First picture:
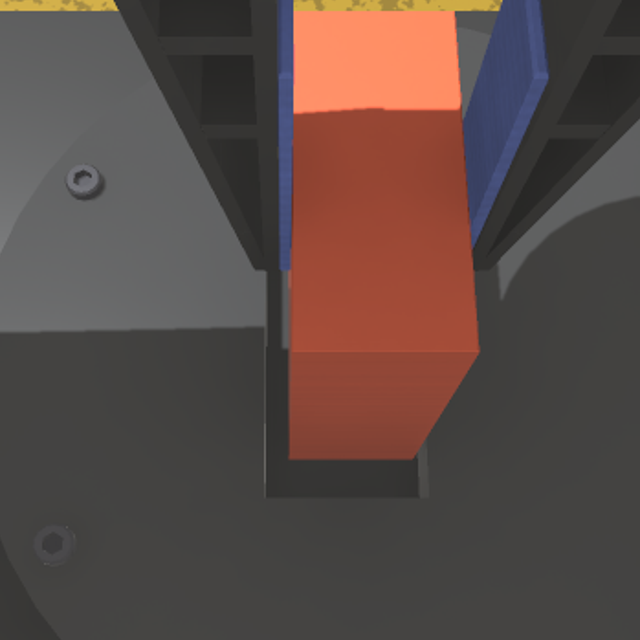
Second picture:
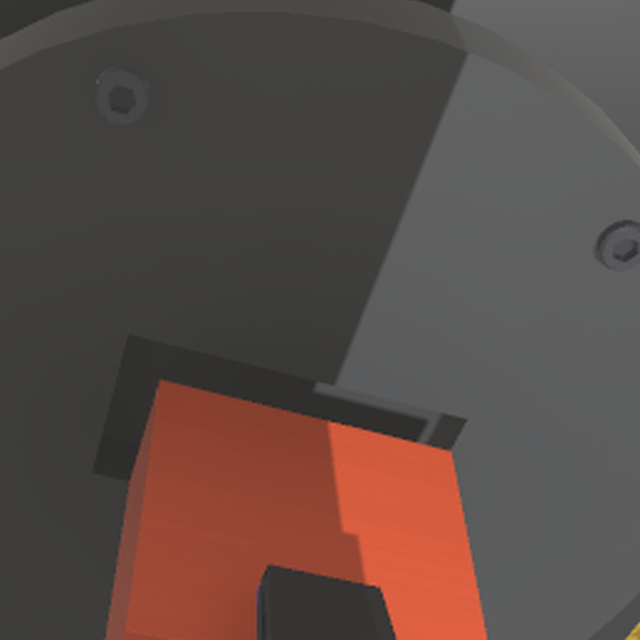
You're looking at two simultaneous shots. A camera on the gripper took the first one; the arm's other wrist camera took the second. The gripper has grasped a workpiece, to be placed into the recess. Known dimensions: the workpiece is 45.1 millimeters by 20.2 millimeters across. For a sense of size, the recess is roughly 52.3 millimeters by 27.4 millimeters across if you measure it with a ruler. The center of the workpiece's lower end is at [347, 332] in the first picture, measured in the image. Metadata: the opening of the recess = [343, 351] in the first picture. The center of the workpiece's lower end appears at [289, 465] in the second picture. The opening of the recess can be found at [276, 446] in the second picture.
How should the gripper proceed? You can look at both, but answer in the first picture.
It's lined up and straight, so push it straight in.
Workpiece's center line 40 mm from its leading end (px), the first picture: [373, 200]
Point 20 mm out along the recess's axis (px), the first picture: [353, 299]
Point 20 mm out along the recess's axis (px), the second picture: [277, 538]
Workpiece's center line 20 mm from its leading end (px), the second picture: [290, 559]
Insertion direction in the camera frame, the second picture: [-0.02, -0.66, 0.75]
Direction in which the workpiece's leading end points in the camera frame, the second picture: [-0.01, -0.66, 0.75]
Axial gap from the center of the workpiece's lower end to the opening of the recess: 3.0 mm
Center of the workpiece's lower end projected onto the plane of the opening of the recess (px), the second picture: [288, 452]
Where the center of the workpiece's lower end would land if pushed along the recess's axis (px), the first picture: [346, 339]
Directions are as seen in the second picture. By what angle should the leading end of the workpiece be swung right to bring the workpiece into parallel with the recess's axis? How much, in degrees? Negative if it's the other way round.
-0.4
